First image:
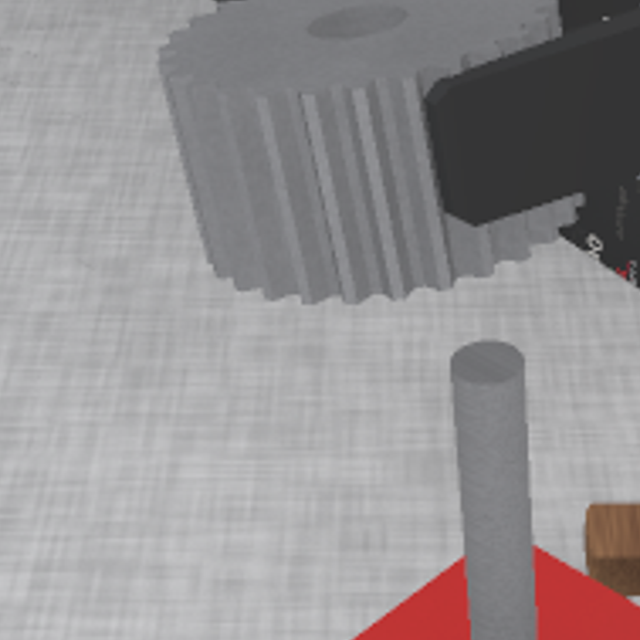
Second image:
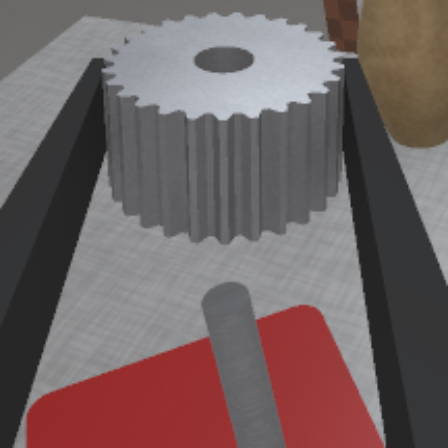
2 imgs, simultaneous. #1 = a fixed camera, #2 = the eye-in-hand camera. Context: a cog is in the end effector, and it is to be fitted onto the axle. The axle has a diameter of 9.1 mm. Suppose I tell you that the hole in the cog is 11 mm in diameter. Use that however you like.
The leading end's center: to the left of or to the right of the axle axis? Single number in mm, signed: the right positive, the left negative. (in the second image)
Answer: 5.6

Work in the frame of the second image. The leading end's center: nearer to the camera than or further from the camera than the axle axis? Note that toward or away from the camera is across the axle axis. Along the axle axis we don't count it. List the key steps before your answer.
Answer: The second image: leading end at (225, 170), axle at (225, 299)
The first image: leading end at (395, 219), axle at (487, 362)
Let g be the gap along the axis, d the offset away from the second image's camera, and s the offset to the right in the second image
s ≈ 5.6 mm
In the second image it looks 21.3 mm out along the axis: 0.78 g + 0.62 d - 0.01 s = 21.3
In the first image it looks 16.7 mm out along the axis: 0.8 g - 0.39 d + 0.45 s = 16.7
Solving: g = 21.4 mm, d = 7.5 mm
Final answer: Further

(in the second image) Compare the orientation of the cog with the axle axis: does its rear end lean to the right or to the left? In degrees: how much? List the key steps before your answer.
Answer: Leading end at (225, 170)
20 mm back along its center line: (224, 73)
If it were straight, that would be at (203, 75)
The difference has a component of 20.7 px to the right
At about 5.56 px/mm, that's 20.7 / 5.56 = 3.7 mm
Its rear end leans asin(3.7 / 20) = 11° that way, so its leading end points to the left
Final answer: 11° right

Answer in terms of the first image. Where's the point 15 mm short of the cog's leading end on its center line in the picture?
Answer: (370, 92)

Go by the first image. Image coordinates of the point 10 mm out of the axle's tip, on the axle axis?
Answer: (482, 293)

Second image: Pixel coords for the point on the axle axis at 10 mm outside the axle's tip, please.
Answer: (214, 254)

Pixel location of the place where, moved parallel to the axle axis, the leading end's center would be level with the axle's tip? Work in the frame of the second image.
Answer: (248, 265)

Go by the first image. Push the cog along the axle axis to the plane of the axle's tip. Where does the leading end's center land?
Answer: (409, 370)
